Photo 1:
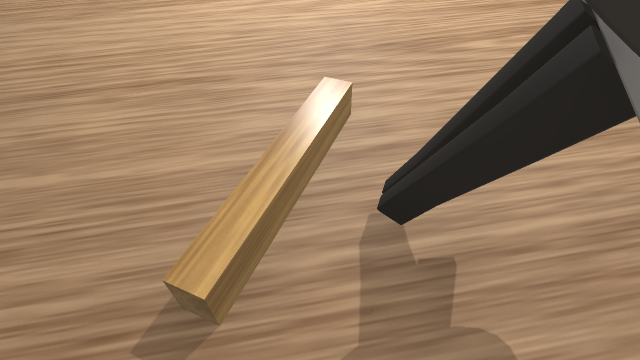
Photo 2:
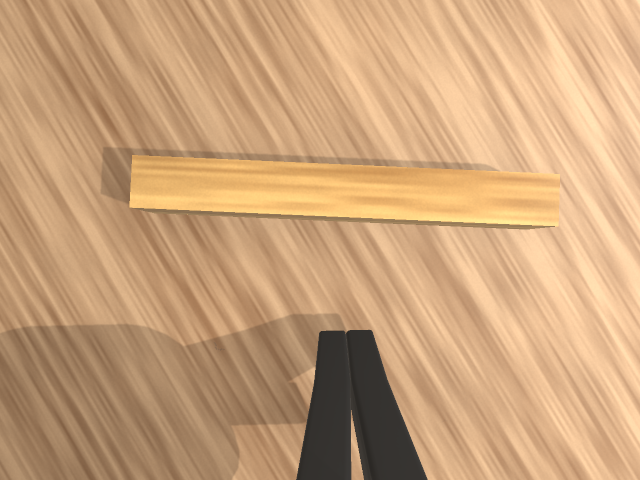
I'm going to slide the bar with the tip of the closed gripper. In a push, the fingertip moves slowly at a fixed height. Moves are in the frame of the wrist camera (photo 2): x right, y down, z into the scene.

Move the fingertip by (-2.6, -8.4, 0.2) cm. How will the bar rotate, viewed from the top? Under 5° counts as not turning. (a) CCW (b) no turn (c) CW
c

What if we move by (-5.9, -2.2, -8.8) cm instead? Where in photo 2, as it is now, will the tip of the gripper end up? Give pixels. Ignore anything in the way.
(40, 339)

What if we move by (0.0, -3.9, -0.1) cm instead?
(345, 242)

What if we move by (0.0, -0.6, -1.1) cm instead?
(347, 335)

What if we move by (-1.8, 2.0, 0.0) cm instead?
(297, 398)

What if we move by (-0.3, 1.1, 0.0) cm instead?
(337, 375)
